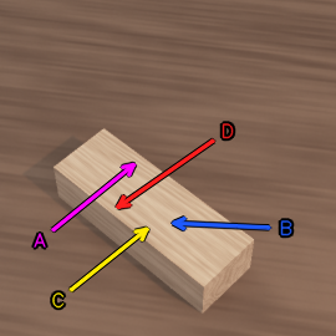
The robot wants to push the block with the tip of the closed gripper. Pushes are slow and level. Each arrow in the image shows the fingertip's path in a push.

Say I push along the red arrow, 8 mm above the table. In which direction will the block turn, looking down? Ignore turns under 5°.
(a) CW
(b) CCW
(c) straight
b

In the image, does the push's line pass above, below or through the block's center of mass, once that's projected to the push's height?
Above it

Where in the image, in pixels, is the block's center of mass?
[150, 216]

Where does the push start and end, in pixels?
From [212, 140] to [118, 206]
